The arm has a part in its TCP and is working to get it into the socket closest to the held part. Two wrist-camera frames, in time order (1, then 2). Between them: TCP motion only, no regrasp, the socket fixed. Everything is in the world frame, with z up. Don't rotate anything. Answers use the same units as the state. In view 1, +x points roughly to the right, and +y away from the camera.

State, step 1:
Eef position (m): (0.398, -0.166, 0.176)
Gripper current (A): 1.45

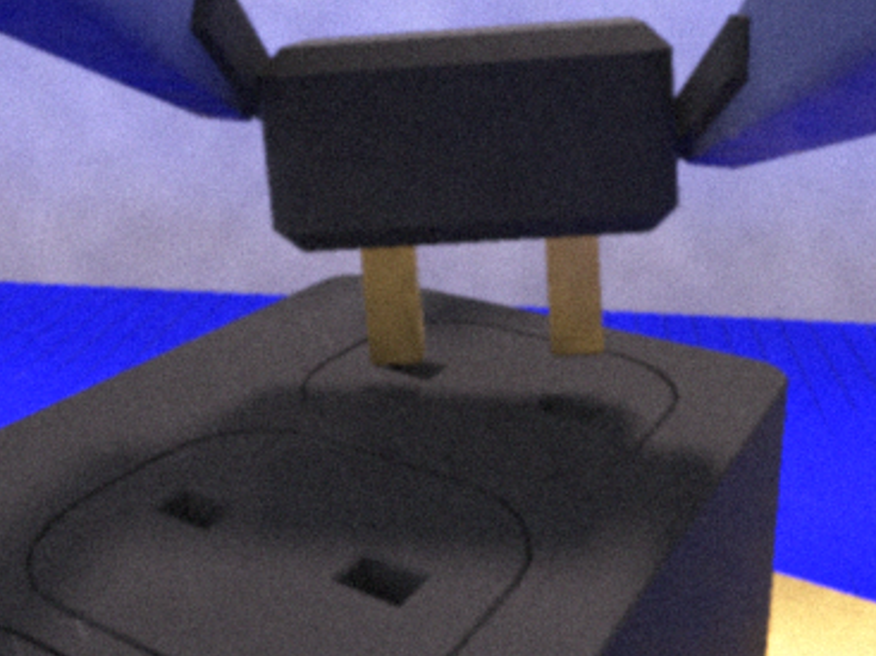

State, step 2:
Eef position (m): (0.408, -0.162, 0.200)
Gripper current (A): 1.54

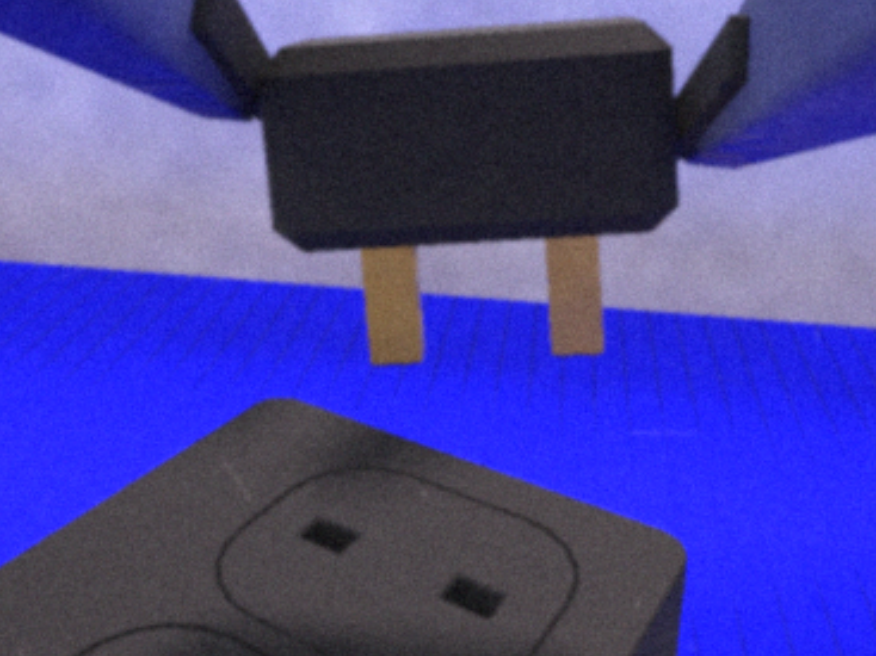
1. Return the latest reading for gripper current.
1.54 A
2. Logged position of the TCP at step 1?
(0.398, -0.166, 0.176)
